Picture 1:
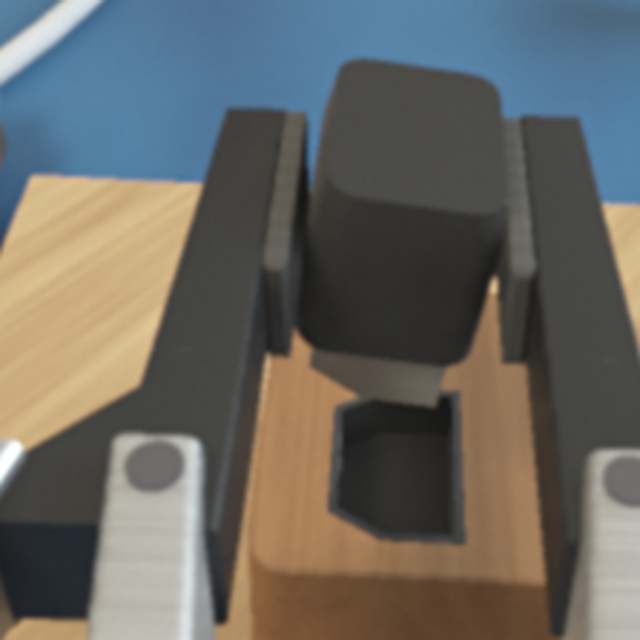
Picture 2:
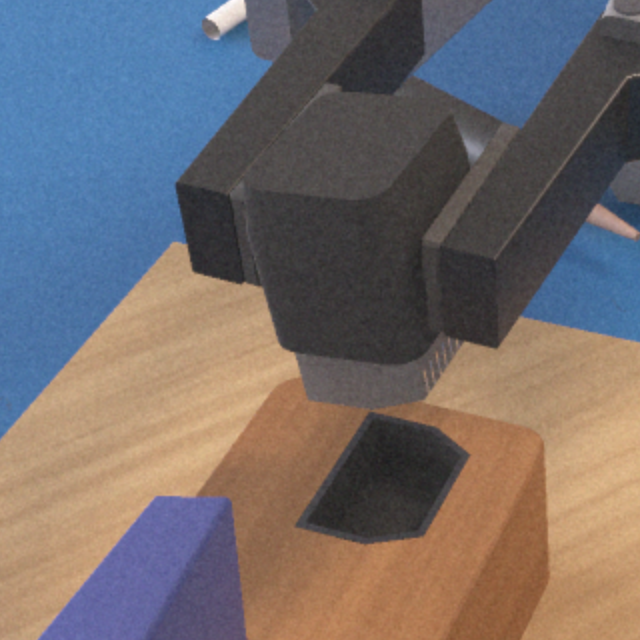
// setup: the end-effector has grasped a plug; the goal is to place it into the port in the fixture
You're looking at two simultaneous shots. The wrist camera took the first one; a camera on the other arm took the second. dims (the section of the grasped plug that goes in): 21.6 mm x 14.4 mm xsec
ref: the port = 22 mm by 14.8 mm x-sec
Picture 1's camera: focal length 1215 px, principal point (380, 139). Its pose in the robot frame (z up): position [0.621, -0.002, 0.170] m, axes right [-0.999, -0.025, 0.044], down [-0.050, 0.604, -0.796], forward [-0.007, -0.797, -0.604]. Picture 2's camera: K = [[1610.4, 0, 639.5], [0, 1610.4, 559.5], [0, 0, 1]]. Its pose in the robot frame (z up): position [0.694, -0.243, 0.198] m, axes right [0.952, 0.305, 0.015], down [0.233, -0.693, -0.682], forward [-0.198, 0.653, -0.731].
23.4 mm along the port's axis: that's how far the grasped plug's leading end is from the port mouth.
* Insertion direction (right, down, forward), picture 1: [-0.04, 0.80, 0.60]
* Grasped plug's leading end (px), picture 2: (397, 357)
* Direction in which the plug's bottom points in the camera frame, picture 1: [-0.16, 0.76, 0.63]
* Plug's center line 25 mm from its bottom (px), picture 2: (357, 181)
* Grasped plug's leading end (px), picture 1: (374, 326)
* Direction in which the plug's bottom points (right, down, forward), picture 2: [0.08, 0.73, 0.68]
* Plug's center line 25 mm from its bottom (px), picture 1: (410, 167)

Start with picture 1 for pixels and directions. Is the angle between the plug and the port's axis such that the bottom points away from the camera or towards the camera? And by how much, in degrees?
Away, 2°

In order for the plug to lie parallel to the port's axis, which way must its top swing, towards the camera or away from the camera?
Away

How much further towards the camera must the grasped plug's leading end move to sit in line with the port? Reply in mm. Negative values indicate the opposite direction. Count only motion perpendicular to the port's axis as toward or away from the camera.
1
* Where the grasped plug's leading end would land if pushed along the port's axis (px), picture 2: (414, 490)

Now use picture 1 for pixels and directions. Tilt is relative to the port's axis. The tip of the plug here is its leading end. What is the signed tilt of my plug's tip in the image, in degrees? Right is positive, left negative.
-7°

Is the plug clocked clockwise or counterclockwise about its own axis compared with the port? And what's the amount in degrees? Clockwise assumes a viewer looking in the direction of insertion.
0°
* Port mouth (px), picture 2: (390, 480)
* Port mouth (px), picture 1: (396, 459)
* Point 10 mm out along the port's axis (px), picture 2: (382, 426)
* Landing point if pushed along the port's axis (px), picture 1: (367, 454)

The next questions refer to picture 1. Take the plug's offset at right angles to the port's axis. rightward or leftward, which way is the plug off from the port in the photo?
leftward

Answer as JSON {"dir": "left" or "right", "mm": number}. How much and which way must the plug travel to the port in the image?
{"dir": "right", "mm": 4}
